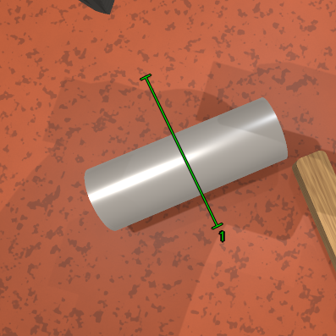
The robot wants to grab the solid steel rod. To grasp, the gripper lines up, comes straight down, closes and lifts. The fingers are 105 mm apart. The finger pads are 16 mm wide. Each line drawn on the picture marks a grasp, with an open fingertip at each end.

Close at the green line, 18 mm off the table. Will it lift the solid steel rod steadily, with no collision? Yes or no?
Yes
